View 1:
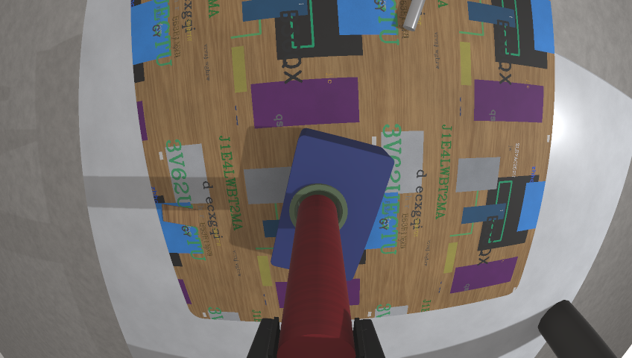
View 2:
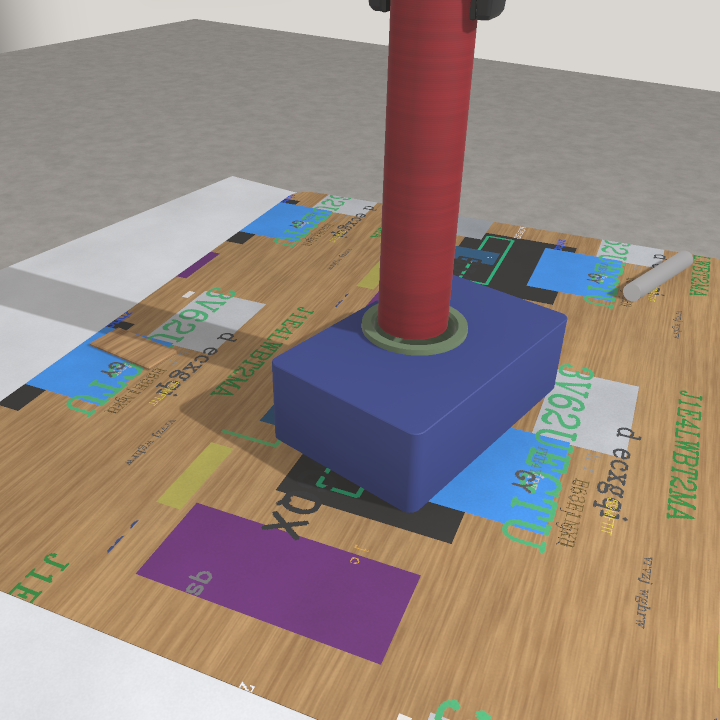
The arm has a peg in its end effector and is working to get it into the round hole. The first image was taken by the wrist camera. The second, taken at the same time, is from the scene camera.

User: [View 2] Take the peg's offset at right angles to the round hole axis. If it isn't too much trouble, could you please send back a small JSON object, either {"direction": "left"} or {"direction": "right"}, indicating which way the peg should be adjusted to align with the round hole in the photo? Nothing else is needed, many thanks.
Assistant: {"direction": "right"}
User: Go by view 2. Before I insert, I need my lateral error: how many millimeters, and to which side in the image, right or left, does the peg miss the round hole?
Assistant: 1 mm, left
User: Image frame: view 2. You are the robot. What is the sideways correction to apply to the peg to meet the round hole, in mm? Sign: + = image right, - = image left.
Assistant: +1 mm
